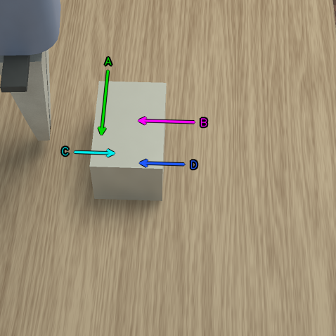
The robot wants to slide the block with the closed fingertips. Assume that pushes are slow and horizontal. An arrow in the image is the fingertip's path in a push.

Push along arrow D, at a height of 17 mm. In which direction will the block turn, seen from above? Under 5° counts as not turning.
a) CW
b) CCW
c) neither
a

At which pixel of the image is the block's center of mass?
(130, 140)

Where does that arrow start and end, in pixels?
From (183, 164) to (140, 162)
